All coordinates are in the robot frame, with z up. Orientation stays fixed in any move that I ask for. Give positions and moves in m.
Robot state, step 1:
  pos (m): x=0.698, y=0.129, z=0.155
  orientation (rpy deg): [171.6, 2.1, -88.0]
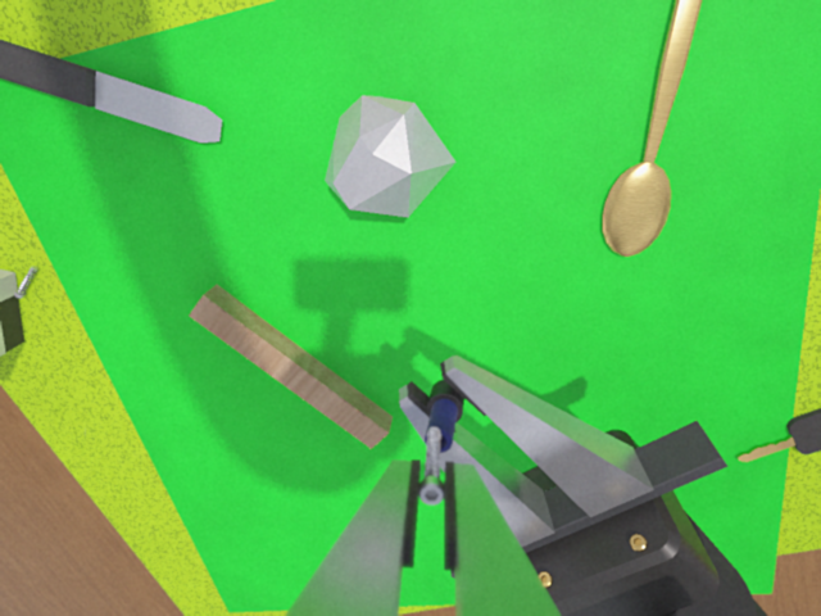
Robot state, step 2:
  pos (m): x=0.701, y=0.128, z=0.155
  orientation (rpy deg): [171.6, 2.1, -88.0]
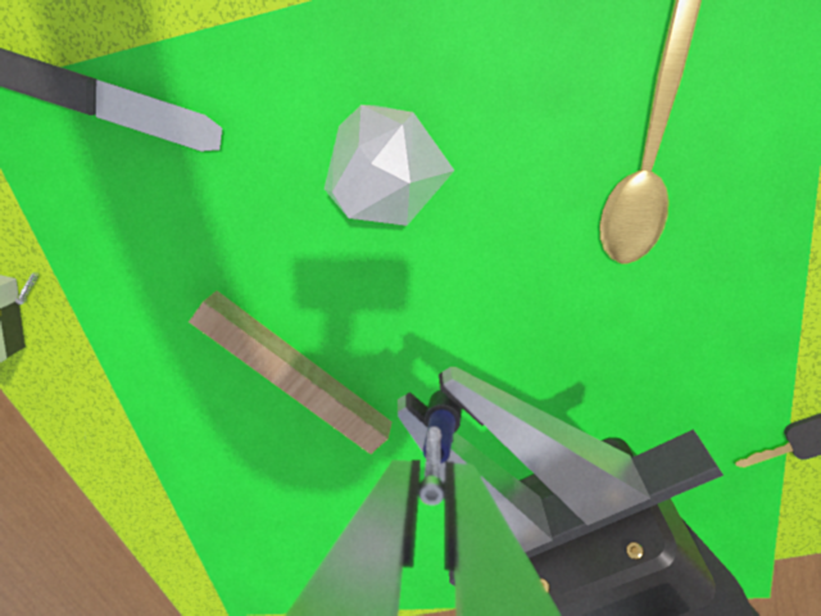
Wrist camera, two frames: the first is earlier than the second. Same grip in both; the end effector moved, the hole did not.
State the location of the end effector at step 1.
x=0.698, y=0.129, z=0.155
